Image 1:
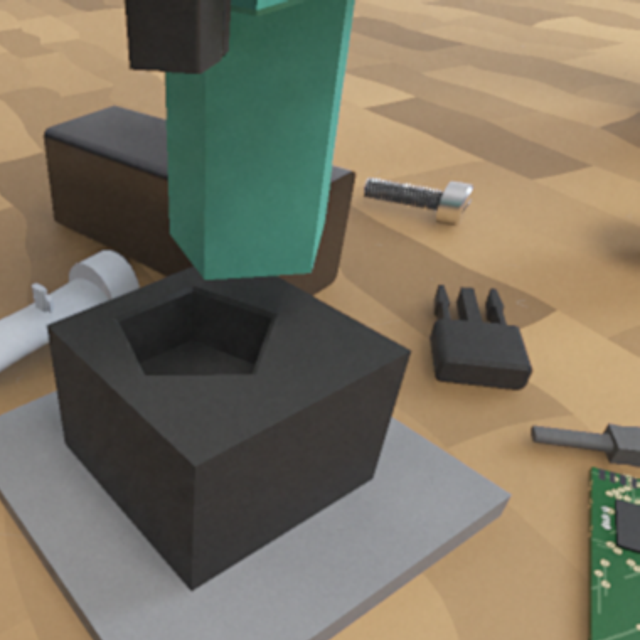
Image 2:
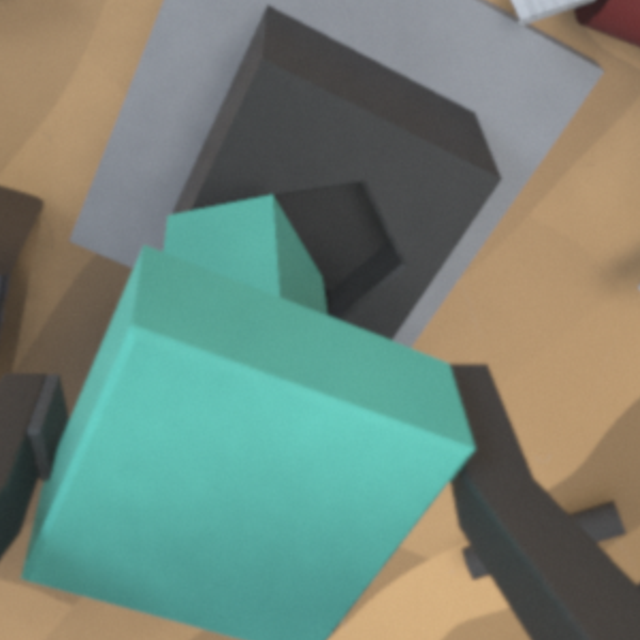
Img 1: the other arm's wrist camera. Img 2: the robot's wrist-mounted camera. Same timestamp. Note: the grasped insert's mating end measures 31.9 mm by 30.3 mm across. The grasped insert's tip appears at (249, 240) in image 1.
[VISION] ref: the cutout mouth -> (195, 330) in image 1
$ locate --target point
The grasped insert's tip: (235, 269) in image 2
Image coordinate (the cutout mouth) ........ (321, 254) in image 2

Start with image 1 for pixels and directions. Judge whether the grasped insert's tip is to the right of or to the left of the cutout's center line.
Right

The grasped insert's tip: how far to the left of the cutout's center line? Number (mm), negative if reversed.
-10

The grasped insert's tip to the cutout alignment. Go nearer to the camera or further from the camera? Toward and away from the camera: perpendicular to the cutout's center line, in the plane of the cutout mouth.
Nearer

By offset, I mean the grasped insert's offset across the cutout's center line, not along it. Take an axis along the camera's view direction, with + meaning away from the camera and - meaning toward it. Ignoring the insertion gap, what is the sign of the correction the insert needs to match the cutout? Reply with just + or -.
-

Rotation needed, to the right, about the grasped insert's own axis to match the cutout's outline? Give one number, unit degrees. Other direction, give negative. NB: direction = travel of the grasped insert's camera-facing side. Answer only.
-1

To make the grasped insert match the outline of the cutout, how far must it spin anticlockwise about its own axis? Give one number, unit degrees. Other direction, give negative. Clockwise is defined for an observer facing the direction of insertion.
-1

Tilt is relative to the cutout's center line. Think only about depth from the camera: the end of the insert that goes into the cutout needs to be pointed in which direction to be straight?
Toward the camera

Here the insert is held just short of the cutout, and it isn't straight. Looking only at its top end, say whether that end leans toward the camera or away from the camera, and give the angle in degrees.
Toward the camera, 3°

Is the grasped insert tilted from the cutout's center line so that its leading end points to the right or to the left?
Right
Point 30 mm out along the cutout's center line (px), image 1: (199, 187)
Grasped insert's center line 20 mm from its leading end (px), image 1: (254, 142)
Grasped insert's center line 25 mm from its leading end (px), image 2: (235, 341)
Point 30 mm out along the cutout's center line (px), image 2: (324, 334)
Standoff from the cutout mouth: 13 mm
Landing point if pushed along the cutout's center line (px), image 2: (239, 237)
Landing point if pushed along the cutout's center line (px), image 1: (244, 295)

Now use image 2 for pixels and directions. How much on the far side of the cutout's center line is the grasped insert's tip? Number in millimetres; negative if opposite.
-3

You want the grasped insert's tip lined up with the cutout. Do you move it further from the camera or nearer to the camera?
Further
